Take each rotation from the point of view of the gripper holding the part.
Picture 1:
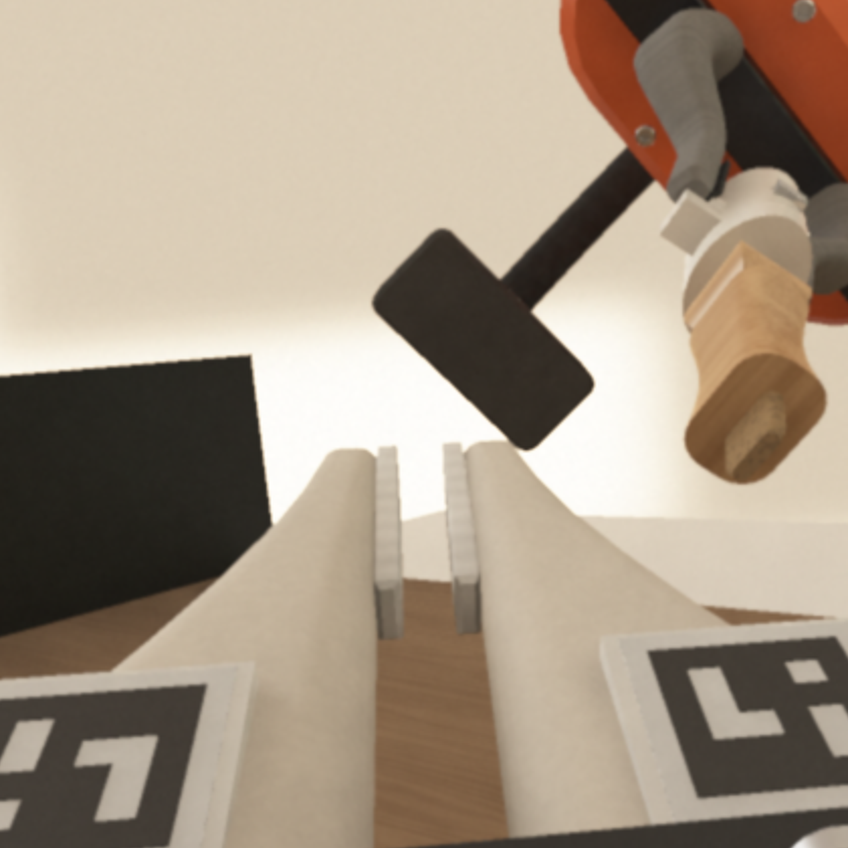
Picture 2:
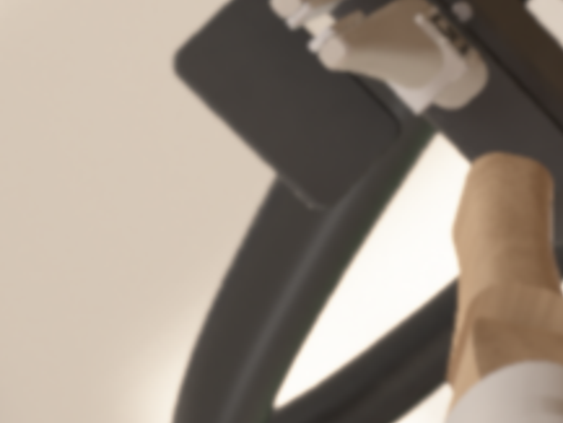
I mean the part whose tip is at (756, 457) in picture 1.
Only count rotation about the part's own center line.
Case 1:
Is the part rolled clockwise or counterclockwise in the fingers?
Clockwise
